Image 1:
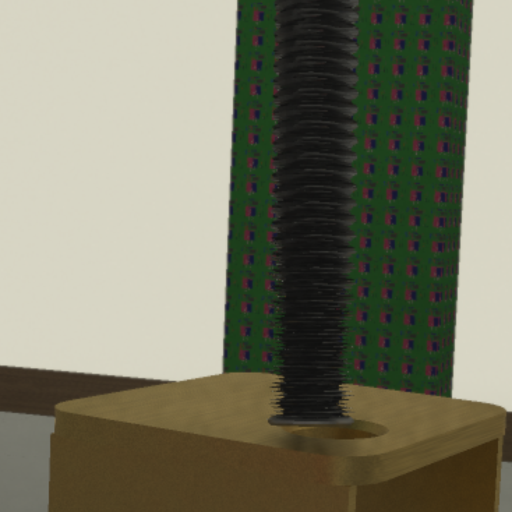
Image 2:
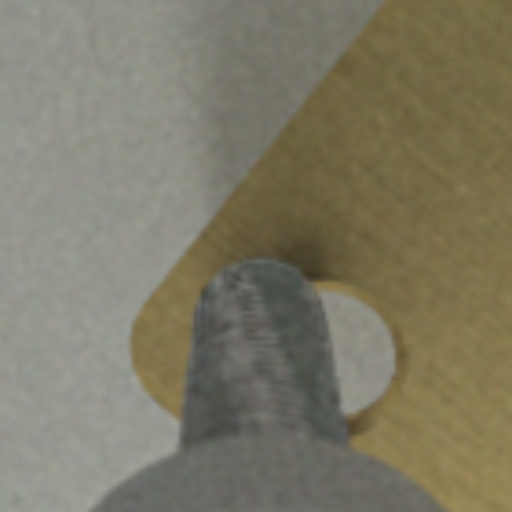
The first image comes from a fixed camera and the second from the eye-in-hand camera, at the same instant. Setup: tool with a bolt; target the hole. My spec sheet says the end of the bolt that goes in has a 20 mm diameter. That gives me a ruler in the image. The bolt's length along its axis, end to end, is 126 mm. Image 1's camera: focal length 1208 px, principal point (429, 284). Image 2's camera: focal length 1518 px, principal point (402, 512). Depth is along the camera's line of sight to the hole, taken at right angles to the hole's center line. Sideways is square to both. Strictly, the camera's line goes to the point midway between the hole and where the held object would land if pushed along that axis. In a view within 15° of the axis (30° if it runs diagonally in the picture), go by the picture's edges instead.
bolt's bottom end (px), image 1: (310, 425)
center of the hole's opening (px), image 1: (334, 428)
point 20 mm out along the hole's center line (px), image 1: (339, 342)
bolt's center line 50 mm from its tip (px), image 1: (314, 203)
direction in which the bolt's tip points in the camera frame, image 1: [-0.01, 1.00, -0.08]
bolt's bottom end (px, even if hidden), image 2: (260, 321)
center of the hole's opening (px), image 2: (324, 362)
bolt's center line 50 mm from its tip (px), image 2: (263, 427)
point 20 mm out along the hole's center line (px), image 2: (309, 403)
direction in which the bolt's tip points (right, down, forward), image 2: [-0.09, -0.37, 0.93]
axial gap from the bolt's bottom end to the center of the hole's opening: 2.5 mm
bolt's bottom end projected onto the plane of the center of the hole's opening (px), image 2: (262, 317)
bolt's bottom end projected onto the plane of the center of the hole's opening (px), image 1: (310, 436)

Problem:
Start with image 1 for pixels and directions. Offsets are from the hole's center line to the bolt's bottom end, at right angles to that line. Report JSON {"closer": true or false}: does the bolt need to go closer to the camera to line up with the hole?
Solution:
{"closer": false}

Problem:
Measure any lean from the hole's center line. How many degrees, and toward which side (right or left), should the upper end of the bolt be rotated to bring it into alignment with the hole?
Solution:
1.9° to the right

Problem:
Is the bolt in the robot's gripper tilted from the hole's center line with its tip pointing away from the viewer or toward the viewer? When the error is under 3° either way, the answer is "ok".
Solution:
toward

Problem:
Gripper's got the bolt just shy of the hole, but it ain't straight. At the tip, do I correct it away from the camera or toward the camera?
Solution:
Away

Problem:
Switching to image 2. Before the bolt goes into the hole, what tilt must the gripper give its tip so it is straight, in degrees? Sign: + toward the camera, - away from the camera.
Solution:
+4.4°

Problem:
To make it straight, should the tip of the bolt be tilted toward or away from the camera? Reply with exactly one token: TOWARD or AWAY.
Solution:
TOWARD
